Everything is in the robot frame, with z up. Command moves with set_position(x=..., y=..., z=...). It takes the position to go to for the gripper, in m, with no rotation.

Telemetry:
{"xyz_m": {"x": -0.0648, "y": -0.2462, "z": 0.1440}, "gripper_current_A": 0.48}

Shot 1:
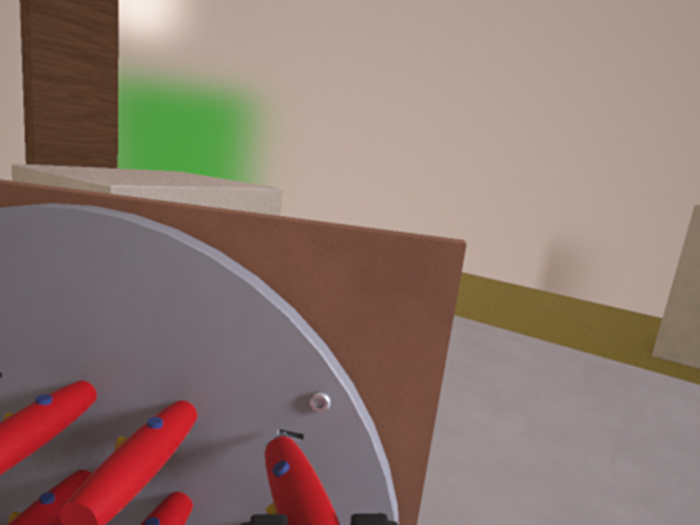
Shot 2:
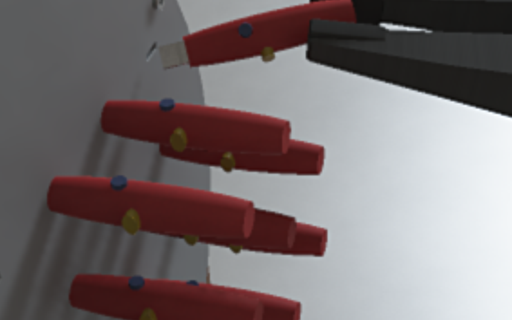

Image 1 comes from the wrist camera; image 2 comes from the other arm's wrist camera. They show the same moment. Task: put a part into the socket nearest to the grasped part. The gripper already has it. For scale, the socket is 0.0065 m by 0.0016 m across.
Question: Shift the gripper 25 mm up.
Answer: set_position(x=-0.0648, y=-0.2462, z=0.1690)
